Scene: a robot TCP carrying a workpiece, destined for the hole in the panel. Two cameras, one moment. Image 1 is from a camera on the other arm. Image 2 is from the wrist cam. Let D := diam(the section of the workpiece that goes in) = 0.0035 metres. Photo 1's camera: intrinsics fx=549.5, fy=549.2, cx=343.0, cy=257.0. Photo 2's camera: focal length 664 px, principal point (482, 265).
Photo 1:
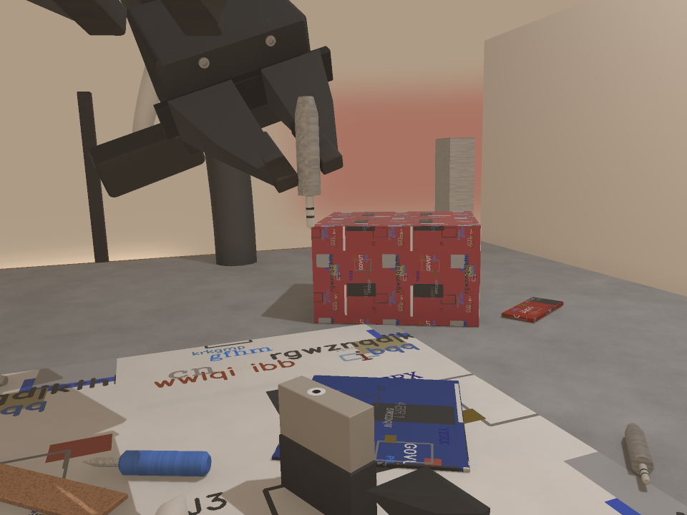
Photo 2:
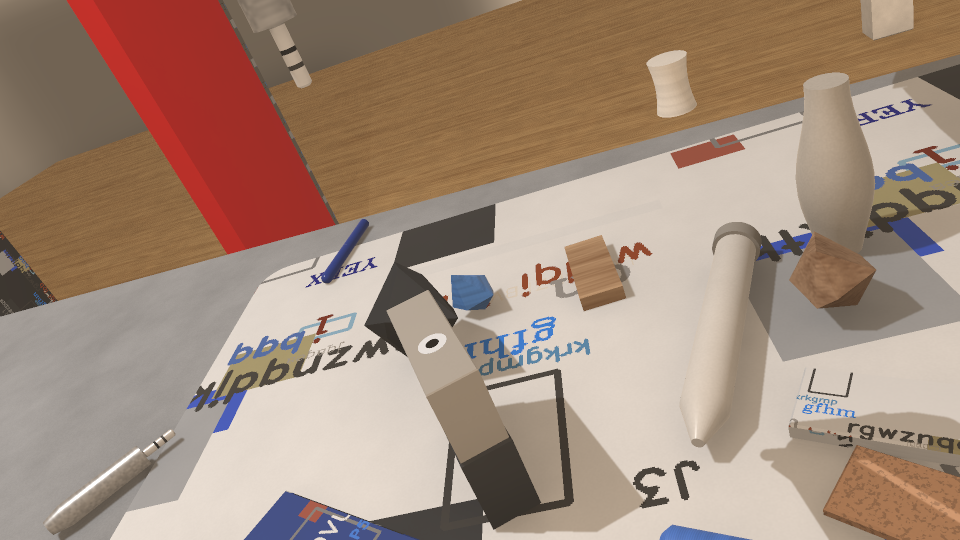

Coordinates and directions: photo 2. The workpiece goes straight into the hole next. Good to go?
Yes. It's lined up and straight, so slide it straight in.
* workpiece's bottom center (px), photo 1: (310, 227)
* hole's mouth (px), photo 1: (316, 391)
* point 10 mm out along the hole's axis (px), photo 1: (315, 371)
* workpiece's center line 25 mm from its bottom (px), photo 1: (308, 169)
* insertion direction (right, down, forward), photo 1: [0.02, 0.98, 0.18]
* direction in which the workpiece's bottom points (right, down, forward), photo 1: [0.03, 0.98, 0.18]
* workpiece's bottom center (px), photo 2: (305, 85)
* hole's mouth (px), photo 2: (432, 343)
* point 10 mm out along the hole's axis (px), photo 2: (418, 315)
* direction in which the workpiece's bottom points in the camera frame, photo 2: [0.33, 0.81, 0.49]
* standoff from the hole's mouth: 76 mm
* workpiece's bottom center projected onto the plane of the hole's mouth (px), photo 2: (432, 343)
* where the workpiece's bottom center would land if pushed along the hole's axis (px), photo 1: (316, 391)

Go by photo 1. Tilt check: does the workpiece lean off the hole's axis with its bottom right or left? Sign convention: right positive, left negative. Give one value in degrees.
0
